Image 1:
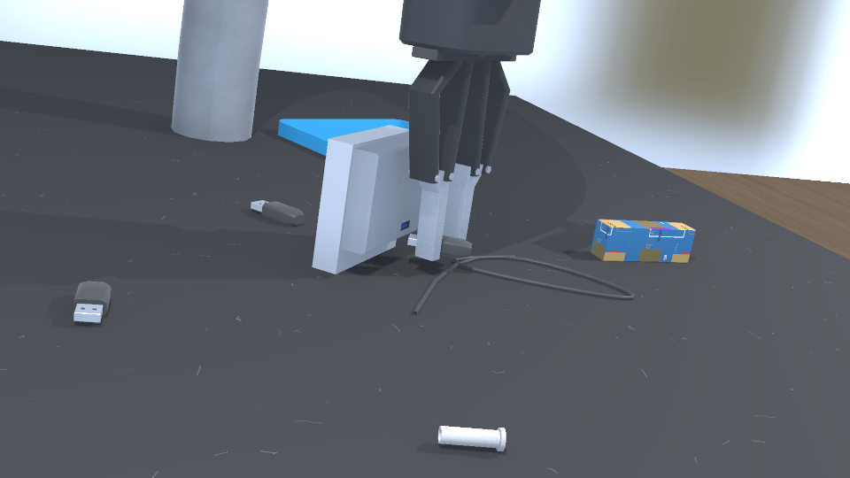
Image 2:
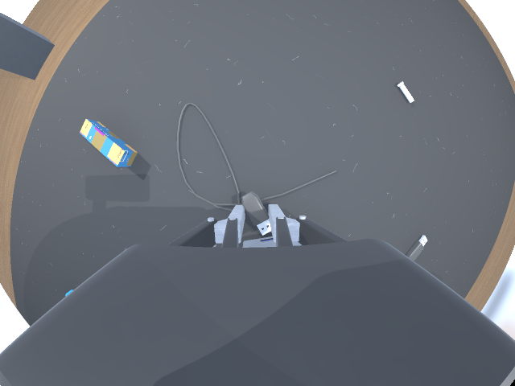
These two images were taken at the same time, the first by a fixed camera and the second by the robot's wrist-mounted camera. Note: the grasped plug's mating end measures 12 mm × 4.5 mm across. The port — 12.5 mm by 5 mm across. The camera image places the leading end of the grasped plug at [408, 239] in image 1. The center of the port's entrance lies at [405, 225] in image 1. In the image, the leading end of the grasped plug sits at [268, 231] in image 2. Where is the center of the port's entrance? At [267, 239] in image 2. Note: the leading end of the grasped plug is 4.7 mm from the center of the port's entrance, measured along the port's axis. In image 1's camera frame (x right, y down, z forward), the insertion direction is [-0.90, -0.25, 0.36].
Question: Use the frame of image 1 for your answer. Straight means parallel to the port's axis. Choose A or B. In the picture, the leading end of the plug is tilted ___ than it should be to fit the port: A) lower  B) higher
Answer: A

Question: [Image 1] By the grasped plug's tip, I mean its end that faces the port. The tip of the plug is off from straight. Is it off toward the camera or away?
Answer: toward

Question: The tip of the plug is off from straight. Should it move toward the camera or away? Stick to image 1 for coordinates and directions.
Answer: away

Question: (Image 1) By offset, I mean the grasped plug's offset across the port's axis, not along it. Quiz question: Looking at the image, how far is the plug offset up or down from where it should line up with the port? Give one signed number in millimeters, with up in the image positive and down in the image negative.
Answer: -8 mm
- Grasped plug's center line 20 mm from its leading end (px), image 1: [439, 244]
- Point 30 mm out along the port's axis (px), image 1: [447, 237]
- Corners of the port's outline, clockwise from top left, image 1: [401, 223], [410, 219], [408, 227], [400, 231]
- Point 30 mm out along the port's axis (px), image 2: [262, 207]
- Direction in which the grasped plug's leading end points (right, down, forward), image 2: [0.49, 0.87, 0.09]
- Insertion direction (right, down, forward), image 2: [0.16, 0.98, 0.10]
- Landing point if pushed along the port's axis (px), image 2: [268, 236]
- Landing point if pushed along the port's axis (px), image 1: [402, 237]
